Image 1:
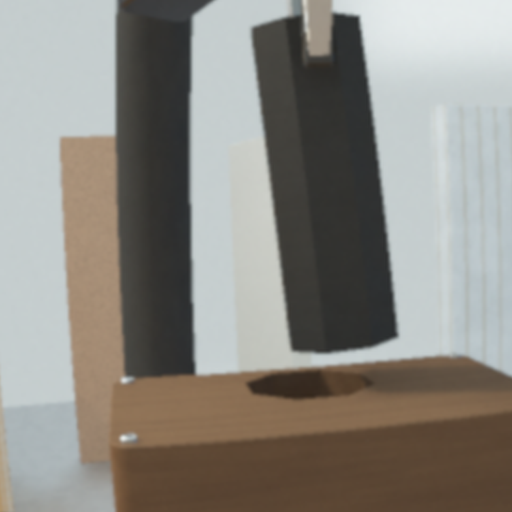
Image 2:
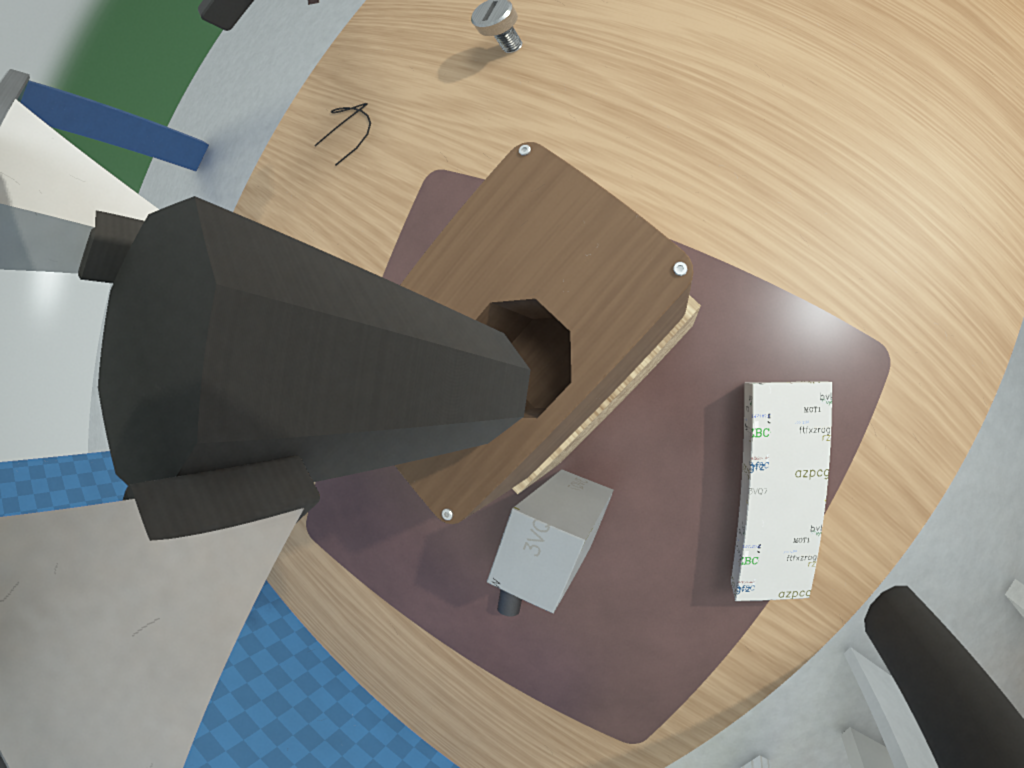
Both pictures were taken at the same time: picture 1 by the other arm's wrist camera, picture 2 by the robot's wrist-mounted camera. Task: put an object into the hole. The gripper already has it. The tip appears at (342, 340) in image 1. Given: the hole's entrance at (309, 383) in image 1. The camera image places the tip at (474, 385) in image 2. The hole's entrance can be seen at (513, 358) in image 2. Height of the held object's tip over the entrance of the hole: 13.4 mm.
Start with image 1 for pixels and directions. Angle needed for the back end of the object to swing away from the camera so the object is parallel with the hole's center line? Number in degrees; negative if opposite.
1
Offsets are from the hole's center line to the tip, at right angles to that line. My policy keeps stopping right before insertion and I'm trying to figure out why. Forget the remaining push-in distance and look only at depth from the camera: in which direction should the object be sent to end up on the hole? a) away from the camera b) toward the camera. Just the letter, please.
b
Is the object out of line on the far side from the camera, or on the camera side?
On the far side from the camera, 3 mm.
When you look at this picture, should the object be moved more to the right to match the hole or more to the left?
left
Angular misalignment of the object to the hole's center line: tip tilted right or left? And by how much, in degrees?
5° right
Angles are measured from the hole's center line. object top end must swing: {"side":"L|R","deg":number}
{"side":"R","deg":5}
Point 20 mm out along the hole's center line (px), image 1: (307, 323)
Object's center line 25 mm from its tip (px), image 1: (334, 265)
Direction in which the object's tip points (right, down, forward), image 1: [0.12, 0.99, 0.09]
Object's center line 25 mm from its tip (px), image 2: (438, 381)
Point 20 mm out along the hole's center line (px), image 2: (489, 356)
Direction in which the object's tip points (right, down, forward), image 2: [0.30, 0.05, 0.95]
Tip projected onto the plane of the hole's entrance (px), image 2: (491, 384)
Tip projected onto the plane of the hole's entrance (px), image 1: (343, 380)
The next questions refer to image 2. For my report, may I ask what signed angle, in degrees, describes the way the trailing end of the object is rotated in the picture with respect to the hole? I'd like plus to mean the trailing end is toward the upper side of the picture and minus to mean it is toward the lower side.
+4°
